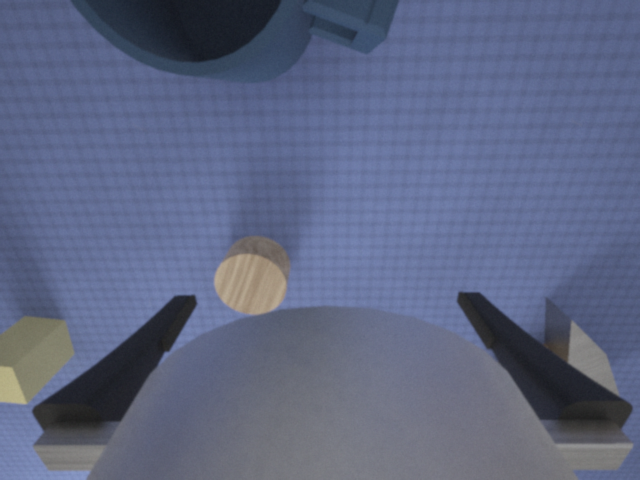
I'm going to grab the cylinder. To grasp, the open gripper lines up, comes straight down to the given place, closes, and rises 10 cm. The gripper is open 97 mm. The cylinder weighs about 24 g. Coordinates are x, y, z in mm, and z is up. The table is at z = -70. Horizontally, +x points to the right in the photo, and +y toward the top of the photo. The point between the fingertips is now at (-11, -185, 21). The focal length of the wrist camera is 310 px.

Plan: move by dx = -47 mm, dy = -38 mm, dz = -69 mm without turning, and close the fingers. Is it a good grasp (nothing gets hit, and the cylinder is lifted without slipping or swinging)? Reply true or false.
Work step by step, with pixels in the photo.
Open fingertips: (173, 282) and (327, 280)
Their height above the table: 21 mm
Way in: clear.
The fingers overlap it by 4 mm from their tips.
Width at the pads: 43 mm
Once gripped, the pads press on it head-on.
Weight: about 24 g
Center of mass: (254, 274), 1 mm horizontally from the middle of where it's gripped
The pads can hold that.
Answer: true

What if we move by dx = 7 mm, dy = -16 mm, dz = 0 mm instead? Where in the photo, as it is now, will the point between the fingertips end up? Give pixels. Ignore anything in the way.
(343, 331)

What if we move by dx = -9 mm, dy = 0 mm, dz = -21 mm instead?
(304, 269)
